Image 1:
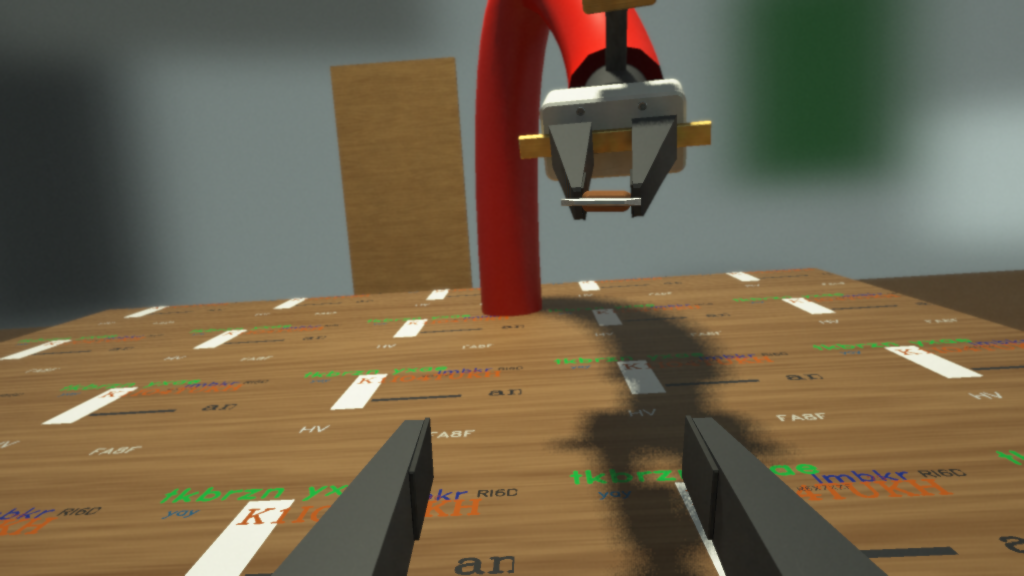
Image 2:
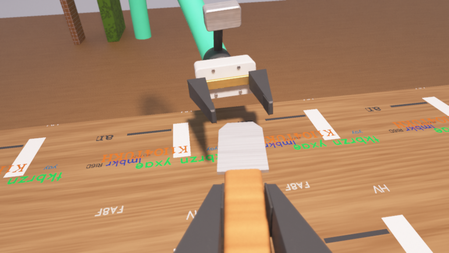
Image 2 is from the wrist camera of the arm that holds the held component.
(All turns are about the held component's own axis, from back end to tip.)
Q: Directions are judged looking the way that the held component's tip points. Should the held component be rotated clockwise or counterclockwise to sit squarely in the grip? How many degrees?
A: 3° clockwise

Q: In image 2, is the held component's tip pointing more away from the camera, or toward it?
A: away

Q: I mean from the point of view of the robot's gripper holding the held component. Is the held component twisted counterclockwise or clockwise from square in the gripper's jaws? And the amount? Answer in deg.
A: 3° counterclockwise

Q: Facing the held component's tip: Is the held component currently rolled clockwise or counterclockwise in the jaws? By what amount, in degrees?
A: 3° clockwise
